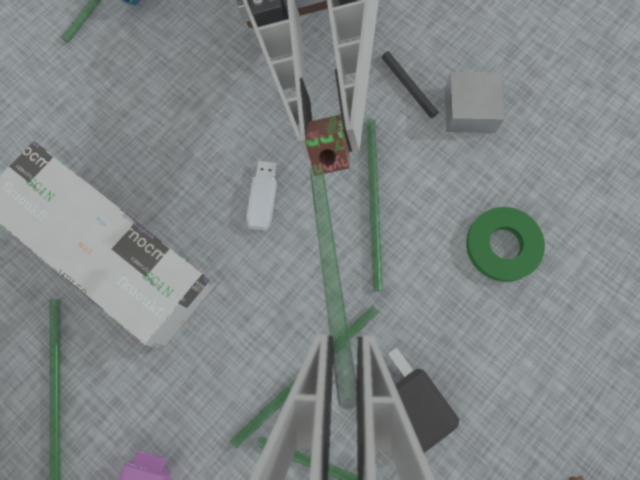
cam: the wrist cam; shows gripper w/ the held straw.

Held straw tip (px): (316, 171)
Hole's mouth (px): (327, 157)
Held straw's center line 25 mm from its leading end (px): (321, 206)
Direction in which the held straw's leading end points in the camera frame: [-0.08, -0.66, 0.75]
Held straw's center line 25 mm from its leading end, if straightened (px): (313, 195)
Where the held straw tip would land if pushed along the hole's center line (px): (317, 161)

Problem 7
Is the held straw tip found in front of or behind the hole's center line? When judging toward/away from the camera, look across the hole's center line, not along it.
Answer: Behind

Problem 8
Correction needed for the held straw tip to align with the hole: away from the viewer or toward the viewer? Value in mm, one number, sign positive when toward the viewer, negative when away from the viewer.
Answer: +2.4

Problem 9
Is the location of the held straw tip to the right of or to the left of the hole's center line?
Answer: Left

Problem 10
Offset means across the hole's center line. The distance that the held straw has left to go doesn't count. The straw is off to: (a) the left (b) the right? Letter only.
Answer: a

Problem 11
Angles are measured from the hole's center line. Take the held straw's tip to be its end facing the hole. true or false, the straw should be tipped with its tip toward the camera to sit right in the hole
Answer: false

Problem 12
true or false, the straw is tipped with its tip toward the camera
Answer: true

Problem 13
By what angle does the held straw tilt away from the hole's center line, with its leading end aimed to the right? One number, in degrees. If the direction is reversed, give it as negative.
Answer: -9
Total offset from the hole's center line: 4.8 mm
